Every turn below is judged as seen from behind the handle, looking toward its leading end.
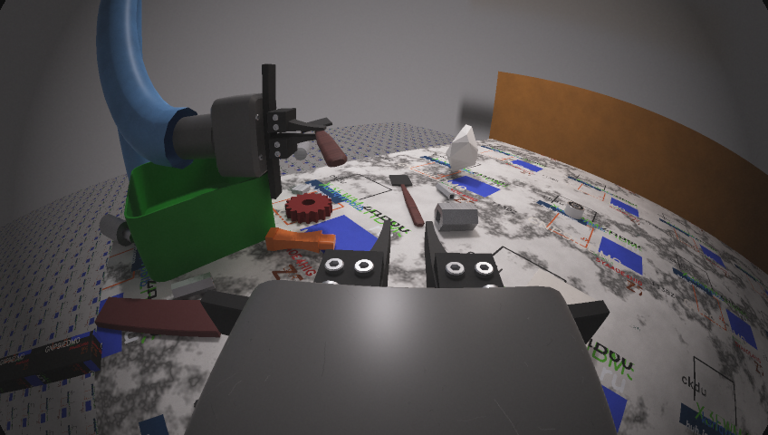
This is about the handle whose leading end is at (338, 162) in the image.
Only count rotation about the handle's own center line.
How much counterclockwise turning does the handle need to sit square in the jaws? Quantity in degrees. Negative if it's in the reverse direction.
12
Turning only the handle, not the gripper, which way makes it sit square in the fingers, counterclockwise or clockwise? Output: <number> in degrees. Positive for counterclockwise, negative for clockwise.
12
